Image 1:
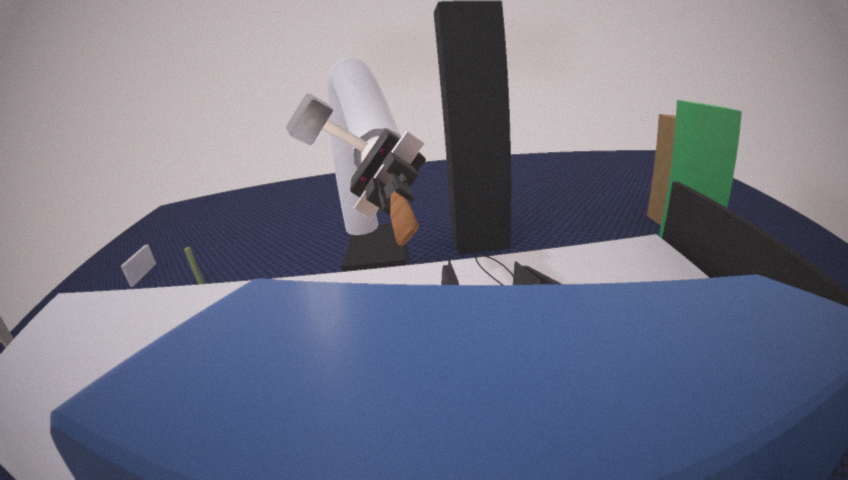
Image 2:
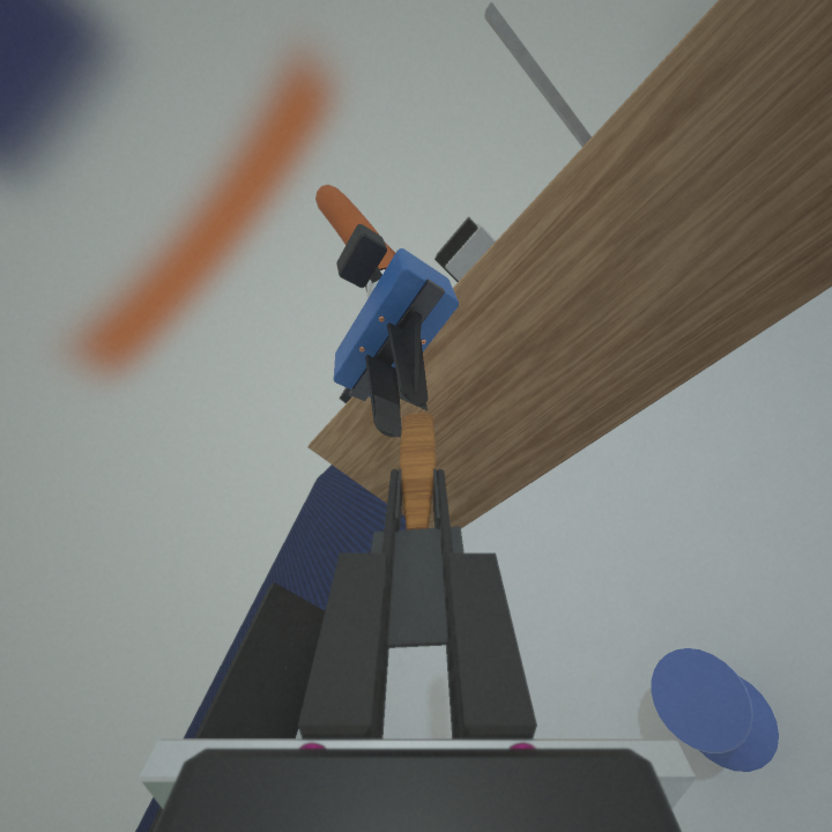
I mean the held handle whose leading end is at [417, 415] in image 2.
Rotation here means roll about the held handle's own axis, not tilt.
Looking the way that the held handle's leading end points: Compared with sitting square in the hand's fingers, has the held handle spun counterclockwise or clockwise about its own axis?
Counterclockwise
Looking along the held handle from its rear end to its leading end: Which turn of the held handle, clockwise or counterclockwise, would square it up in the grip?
Clockwise
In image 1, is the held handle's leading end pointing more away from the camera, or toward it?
Toward
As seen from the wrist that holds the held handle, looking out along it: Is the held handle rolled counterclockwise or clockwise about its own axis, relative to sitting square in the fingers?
Counterclockwise
